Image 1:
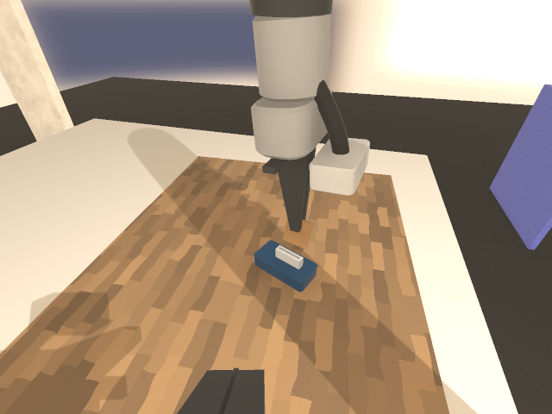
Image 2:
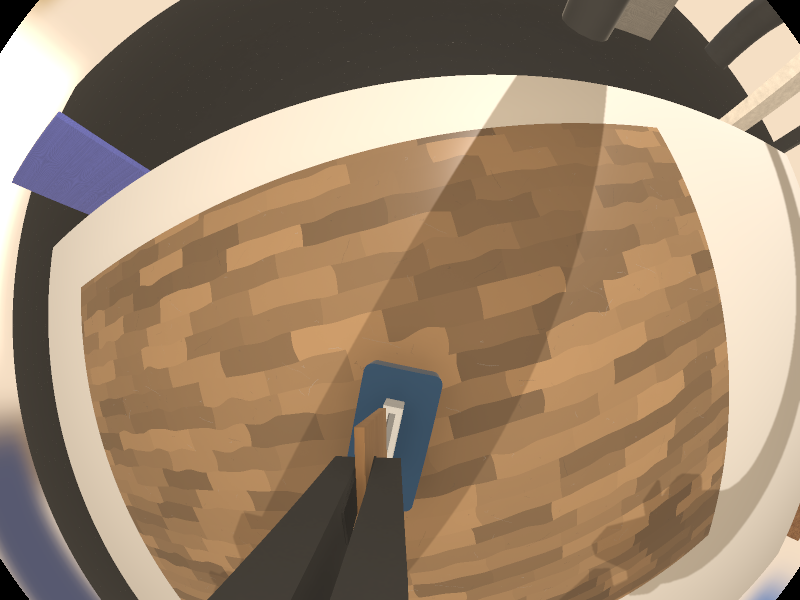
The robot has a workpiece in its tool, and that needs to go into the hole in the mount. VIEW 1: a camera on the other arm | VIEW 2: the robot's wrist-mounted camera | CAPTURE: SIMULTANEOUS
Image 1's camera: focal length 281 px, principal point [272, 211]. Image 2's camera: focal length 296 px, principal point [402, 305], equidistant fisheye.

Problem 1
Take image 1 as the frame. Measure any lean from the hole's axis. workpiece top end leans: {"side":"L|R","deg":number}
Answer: {"side":"R","deg":7}
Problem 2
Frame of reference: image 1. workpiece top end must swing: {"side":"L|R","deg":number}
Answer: {"side":"L","deg":7}
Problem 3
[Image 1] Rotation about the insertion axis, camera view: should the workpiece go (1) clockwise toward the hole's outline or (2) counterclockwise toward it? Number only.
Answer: 1
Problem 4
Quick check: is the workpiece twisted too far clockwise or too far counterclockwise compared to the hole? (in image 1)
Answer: counterclockwise
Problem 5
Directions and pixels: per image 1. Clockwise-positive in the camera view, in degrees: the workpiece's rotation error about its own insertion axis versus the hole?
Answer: -13°
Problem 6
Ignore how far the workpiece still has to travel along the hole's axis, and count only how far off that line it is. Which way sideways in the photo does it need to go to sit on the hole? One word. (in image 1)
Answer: left
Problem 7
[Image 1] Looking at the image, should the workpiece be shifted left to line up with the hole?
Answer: Yes
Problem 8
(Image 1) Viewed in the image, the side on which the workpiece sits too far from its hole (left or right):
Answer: Right
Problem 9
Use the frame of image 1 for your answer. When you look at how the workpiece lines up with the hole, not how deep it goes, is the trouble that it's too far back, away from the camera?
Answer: No
